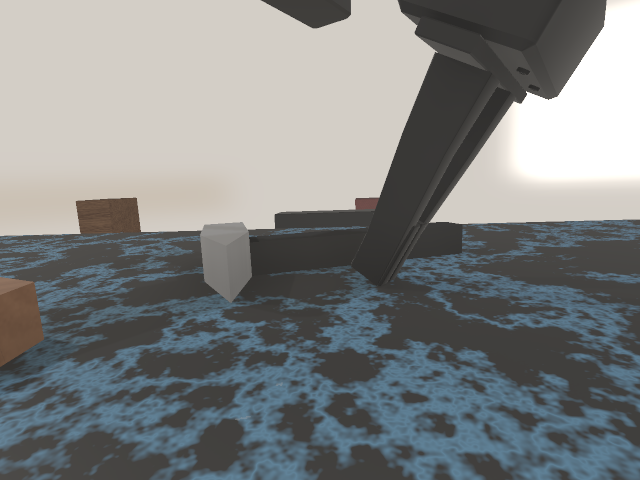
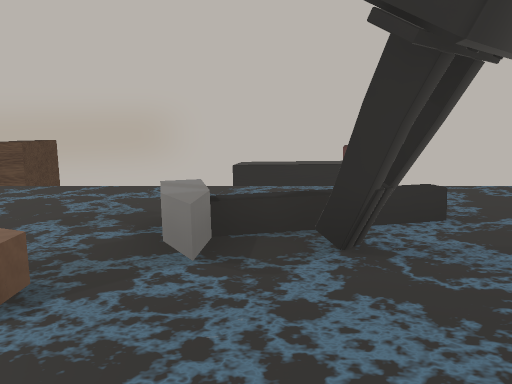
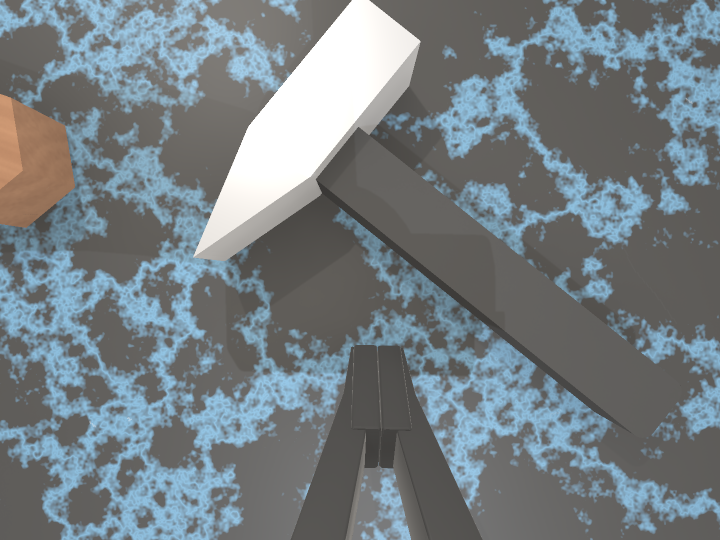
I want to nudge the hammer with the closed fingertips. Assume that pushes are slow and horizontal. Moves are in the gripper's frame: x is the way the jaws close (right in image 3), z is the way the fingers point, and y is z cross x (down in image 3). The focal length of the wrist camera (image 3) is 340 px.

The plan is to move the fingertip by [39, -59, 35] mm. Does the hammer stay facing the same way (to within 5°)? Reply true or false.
false
